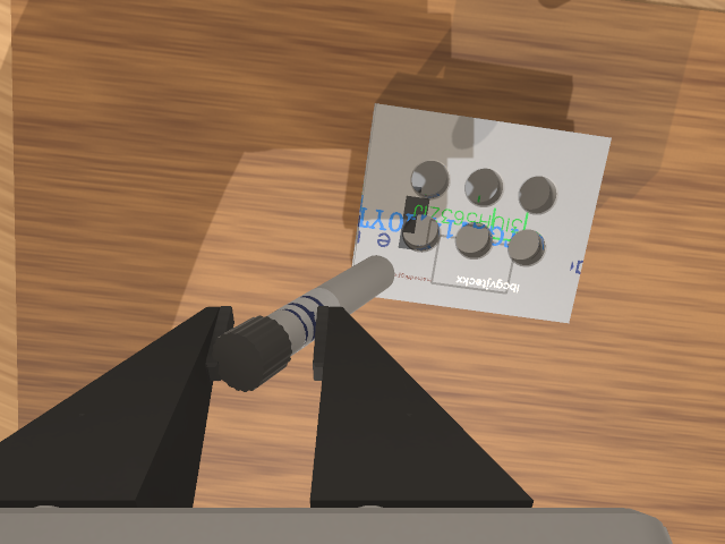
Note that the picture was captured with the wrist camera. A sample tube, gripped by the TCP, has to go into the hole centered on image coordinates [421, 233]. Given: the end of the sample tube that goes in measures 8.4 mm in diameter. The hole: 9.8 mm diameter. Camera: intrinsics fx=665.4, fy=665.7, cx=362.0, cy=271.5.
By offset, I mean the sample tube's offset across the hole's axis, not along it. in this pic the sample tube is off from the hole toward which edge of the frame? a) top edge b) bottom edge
b

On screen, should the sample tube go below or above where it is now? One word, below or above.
above

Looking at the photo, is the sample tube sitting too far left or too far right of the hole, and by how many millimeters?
Too far left, 11.8 mm

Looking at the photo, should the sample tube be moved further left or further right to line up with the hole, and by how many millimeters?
Further right, 11.8 mm

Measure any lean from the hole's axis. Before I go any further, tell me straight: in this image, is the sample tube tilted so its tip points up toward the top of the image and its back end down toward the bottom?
Yes

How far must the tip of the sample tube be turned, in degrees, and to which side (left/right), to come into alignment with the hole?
27 degrees, left

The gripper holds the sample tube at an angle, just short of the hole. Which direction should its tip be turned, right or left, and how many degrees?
Left, 27 degrees

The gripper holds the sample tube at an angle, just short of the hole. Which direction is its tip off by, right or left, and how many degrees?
Right, 27 degrees
